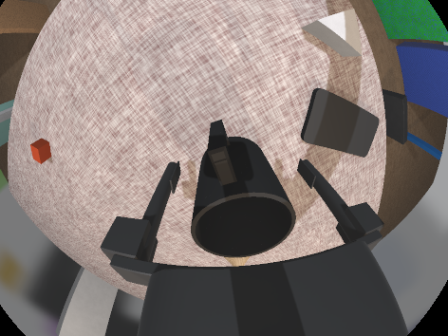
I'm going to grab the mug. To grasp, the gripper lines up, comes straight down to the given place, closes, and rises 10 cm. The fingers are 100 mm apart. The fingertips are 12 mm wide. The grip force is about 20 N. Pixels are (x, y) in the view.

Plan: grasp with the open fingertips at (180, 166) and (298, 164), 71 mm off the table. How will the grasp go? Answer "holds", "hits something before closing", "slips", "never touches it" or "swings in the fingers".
holds
